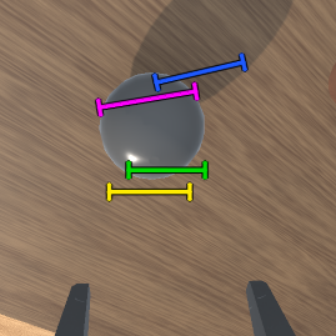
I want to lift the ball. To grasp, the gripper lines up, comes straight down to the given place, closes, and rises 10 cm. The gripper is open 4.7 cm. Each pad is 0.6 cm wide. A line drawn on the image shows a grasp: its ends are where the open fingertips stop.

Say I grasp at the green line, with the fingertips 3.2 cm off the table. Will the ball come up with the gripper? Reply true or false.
false
